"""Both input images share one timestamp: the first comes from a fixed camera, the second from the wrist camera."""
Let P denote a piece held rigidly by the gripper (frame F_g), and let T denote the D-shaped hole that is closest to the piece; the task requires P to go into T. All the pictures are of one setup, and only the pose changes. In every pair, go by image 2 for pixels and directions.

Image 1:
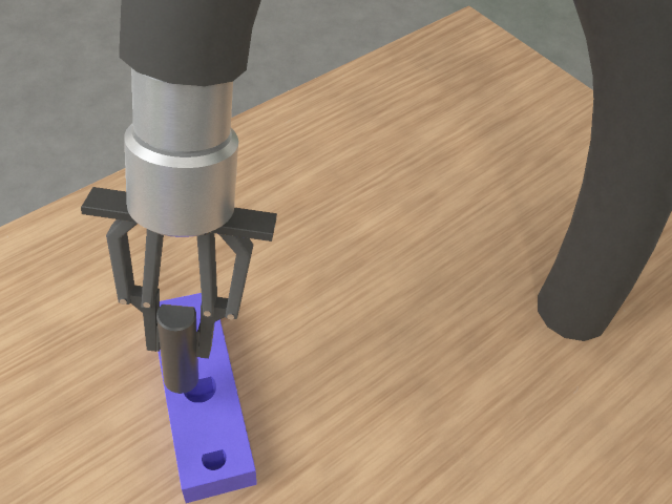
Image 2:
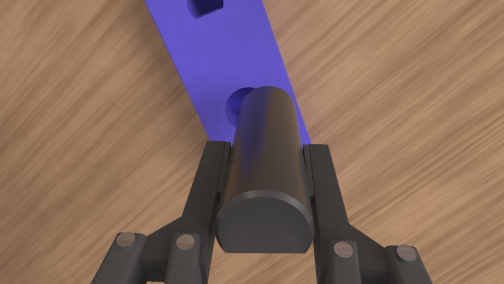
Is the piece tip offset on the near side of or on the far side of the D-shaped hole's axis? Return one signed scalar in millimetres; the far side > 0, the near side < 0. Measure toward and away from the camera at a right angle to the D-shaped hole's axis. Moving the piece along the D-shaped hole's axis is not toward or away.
-9.1
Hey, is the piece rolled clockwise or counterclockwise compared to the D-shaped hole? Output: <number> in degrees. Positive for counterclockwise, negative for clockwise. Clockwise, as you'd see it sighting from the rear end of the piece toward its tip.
-18
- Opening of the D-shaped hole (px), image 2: (248, 110)
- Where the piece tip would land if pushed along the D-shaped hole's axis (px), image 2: (265, 92)

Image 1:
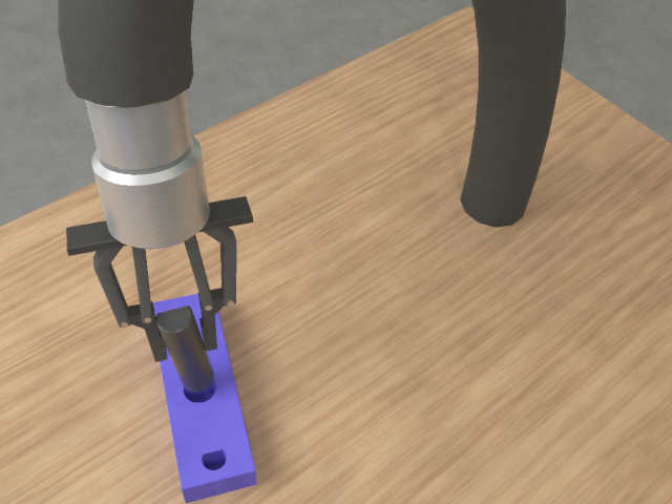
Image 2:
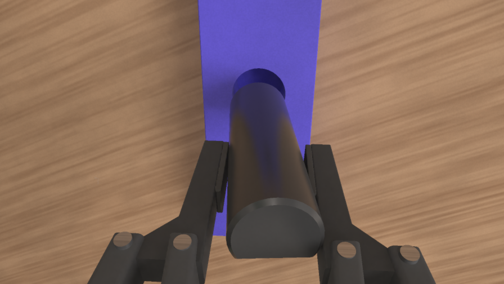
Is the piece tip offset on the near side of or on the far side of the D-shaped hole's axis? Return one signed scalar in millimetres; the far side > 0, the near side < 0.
2.7
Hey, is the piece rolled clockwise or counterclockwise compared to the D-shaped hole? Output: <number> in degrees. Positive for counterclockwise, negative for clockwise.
0
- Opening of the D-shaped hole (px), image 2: (258, 94)
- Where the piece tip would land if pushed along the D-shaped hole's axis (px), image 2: (258, 100)

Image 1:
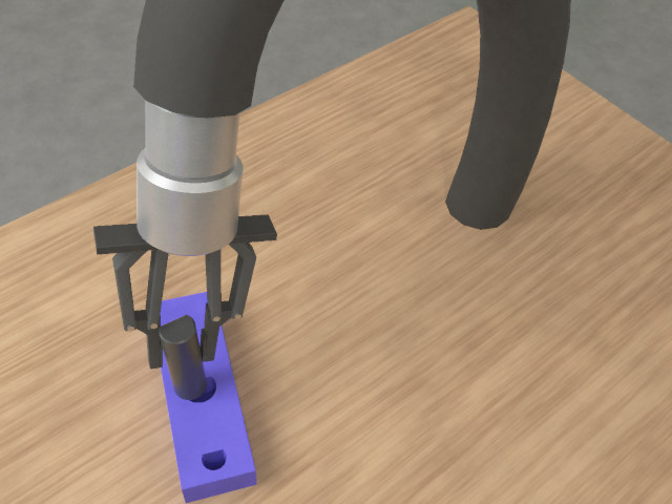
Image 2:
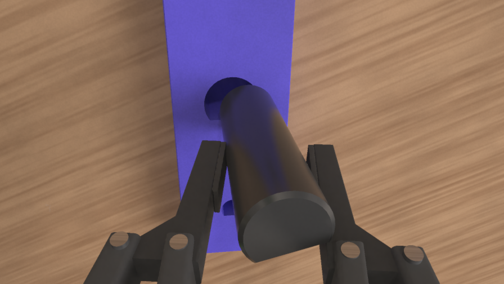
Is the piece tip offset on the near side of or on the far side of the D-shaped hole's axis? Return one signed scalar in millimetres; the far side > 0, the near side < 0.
4.2
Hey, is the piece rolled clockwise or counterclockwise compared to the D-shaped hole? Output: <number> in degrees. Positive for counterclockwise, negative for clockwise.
15
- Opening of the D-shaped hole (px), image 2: (232, 104)
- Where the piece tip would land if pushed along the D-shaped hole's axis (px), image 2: (246, 109)
